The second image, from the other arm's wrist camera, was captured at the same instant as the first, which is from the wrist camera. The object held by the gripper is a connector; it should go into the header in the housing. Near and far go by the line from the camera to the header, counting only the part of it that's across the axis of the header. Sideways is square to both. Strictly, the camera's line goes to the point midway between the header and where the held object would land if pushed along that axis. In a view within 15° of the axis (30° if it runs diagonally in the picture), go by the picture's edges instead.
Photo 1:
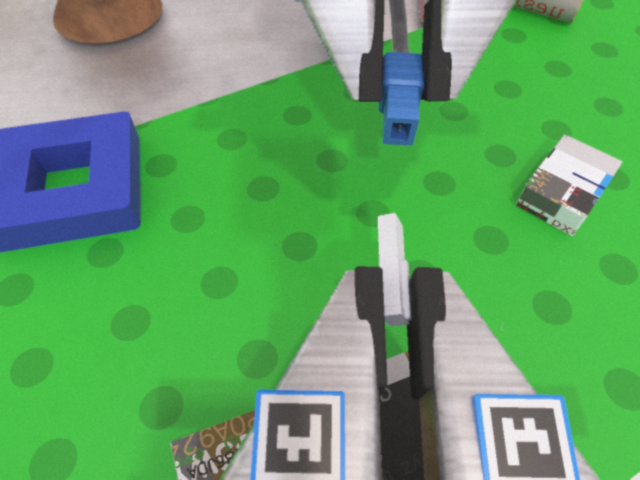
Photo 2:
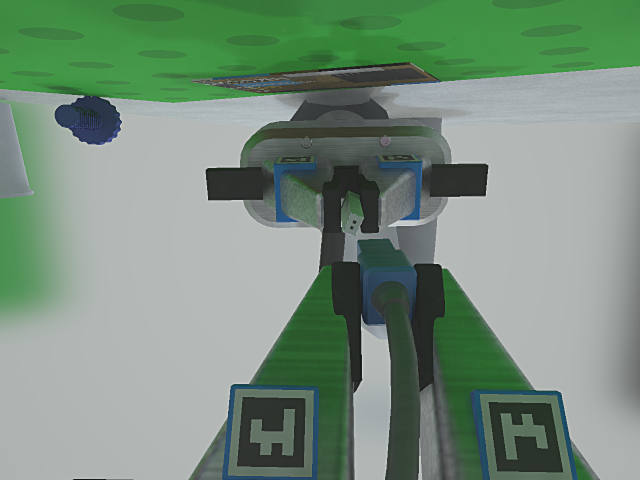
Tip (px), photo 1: (390, 220)
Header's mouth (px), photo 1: (400, 132)
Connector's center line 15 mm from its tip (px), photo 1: (393, 274)
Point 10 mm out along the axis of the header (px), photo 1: (399, 161)
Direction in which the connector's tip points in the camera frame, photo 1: [0.02, -0.89, 0.45]
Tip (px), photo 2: (353, 225)
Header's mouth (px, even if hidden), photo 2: (373, 259)
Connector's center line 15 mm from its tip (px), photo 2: (351, 212)
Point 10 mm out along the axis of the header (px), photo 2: (367, 246)
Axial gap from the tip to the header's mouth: 28 mm
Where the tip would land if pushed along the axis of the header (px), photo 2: (365, 255)
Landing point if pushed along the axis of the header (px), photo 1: (392, 134)
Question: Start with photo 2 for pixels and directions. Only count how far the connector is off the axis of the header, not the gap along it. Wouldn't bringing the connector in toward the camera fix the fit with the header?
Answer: No
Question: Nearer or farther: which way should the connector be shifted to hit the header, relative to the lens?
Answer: Farther
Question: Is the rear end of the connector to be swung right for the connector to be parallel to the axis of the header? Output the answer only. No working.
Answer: No
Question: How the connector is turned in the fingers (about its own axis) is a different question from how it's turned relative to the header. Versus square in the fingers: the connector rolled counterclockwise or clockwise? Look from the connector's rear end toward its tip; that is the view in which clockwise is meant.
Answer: Counterclockwise
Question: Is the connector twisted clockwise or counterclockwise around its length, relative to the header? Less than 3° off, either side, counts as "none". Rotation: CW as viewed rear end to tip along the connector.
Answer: Counterclockwise
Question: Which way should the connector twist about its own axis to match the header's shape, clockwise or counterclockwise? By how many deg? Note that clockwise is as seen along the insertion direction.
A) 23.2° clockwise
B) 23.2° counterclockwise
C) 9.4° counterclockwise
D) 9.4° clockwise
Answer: A
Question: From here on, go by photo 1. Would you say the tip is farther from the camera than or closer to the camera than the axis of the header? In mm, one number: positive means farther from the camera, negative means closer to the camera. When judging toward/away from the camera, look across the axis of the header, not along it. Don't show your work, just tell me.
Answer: 1
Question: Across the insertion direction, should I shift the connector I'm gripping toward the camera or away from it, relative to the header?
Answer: I should shift it toward the camera.
